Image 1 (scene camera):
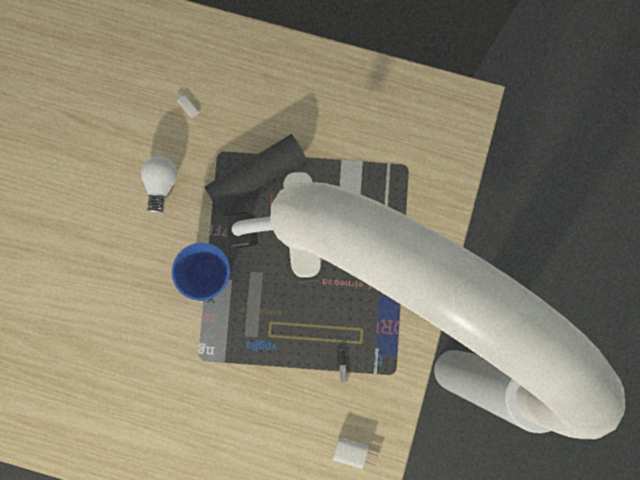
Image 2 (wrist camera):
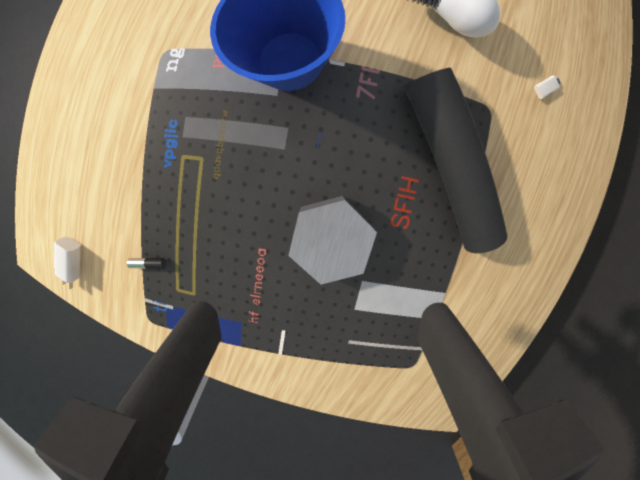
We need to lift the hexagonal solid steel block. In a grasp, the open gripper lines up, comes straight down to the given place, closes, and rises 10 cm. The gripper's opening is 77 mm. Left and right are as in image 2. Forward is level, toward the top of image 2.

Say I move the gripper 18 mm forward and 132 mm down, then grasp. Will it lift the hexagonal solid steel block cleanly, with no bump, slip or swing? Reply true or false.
false
